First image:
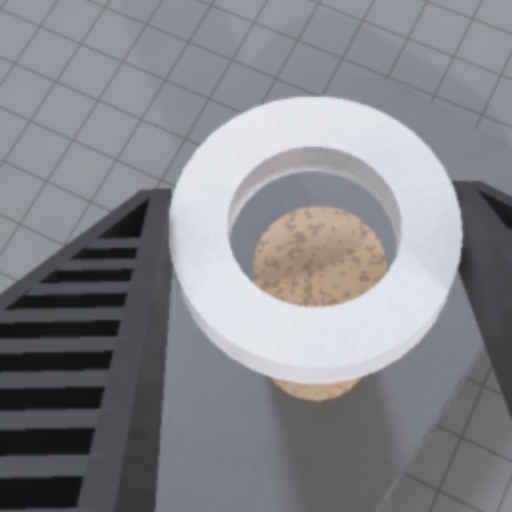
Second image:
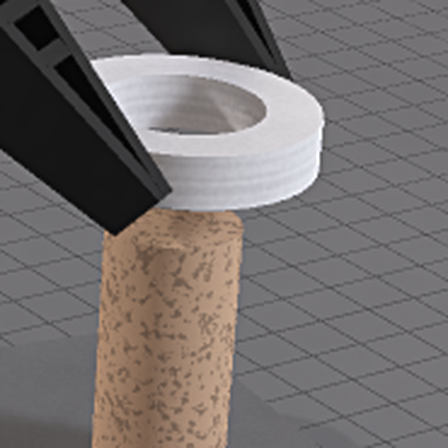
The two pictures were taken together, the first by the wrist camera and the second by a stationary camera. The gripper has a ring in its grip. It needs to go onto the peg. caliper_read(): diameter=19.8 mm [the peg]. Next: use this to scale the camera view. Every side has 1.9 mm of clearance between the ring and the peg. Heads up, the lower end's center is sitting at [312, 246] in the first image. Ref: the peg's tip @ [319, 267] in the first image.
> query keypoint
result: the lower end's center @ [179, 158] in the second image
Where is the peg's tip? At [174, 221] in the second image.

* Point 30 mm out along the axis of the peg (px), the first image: [324, 182]
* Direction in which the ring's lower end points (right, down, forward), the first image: [0.05, 0.45, 0.89]
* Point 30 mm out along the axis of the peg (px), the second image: [187, 18]
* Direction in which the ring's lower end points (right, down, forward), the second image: [-0.09, 0.83, 0.54]
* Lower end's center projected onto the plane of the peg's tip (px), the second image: [175, 218]
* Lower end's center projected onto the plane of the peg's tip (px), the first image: [311, 269]

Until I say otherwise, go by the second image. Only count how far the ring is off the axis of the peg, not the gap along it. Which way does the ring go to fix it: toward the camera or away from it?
Toward the camera, 1.2 mm.
